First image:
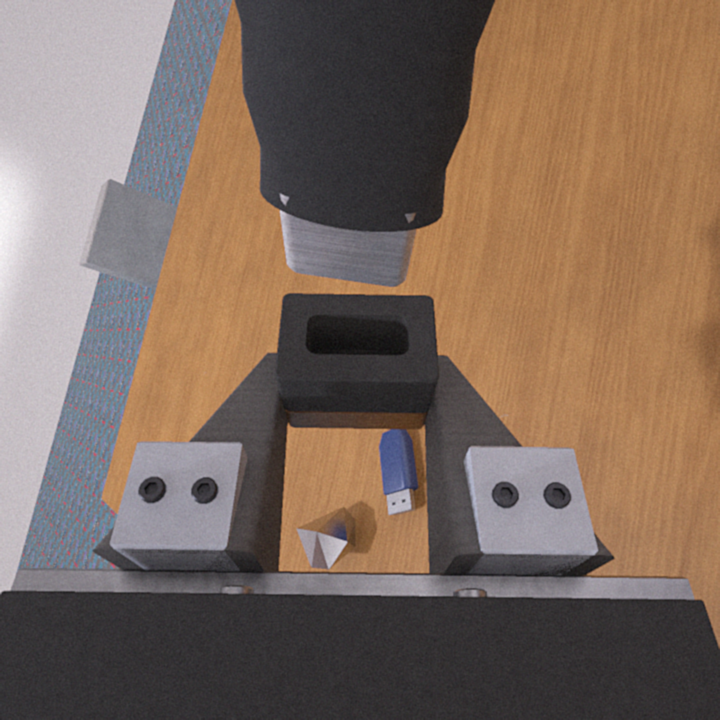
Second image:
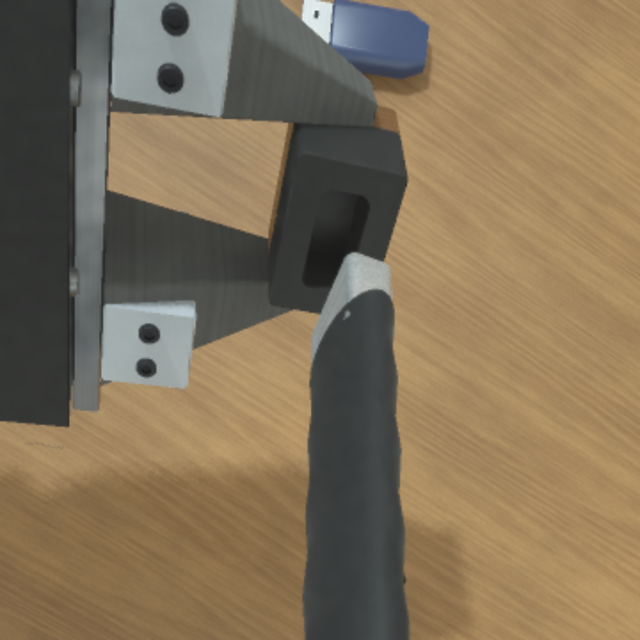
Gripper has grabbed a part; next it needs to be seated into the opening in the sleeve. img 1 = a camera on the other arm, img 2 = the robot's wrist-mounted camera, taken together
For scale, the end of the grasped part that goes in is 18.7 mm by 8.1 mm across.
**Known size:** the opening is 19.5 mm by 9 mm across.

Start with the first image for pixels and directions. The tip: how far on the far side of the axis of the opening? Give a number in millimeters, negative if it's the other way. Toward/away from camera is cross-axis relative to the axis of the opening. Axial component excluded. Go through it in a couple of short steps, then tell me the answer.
The first image: tip at (348, 260), opening at (357, 334)
The second image: tip at (350, 302), opening at (334, 244)
Let g be the gap along the axis, d the offset away from the first image's camera, and s the offset to the right in the first image
s ≈ -1.6 mm
In the first image it looks 11.6 mm out along the axis: 0.53 g + 0.85 d + 0.01 s = 11.6
In the second image it looks 1.8 mm across the axis (right is positive): 0.96 d - 0.29 s = 1.8
Solving: g = 19.7 mm, d = 1.4 mm
Answer: 1.4
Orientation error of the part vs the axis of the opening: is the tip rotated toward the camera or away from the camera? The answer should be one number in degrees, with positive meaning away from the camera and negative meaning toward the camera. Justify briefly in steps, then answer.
Tip at (348, 260)
30 mm back along its center line: (355, 84)
If it were straight, that would be at (346, 75)
The difference has a component of 7.9 px toward the camera
At about 5.67 px/mm, that's 7.9 / 5.67 = 1.4 mm
Its rear end leans asin(1.4 / 30) = 3° that way, so its tip points away from the camera
Answer: 3
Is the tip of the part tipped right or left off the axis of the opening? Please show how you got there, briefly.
Tip at (348, 260)
30 mm back along its center line: (355, 84)
If it were straight, that would be at (346, 75)
The difference has a component of 9.3 px right
At about 9.39 px/mm, that's 9.3 / 9.39 = 1.0 mm
Its rear end leans asin(1.0 / 30) = 2° that way, so its tip points left
Answer: left
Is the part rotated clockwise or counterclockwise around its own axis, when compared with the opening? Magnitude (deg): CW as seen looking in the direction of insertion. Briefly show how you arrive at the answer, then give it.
Across its tip, its midline runs from (293, 252) to (404, 268)
Matched to the opening, that would run from (292, 258) to (404, 262)
So it's rolled about 8° clockwise
Answer: clockwise, 8°
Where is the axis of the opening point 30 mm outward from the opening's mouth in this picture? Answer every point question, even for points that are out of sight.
(359, 218)
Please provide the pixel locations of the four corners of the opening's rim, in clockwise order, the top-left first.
(307, 314), (408, 315), (410, 355), (304, 354)
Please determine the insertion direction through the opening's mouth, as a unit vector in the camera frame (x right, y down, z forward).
[-0.01, 0.49, 0.87]
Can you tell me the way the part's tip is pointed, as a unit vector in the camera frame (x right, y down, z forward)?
[-0.05, 0.45, 0.89]
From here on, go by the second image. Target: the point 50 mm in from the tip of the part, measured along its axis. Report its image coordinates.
(351, 528)
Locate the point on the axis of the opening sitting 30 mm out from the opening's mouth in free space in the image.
(343, 347)
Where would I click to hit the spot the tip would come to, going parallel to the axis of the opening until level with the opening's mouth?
(344, 237)
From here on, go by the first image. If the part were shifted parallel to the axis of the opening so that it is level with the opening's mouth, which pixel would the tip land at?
(349, 328)
